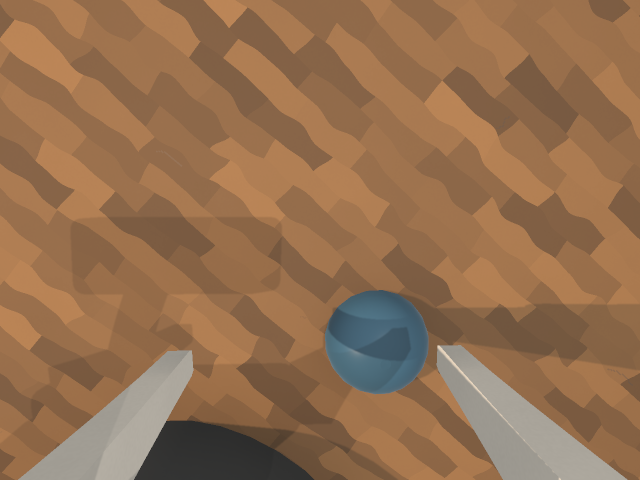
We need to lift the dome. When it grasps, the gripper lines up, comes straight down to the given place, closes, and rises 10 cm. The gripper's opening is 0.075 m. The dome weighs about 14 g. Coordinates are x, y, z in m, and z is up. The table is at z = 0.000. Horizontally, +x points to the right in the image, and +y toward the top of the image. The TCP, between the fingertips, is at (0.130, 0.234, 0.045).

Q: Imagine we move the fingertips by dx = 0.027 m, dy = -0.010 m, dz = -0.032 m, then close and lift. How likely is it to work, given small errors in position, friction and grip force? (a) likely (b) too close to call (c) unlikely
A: b
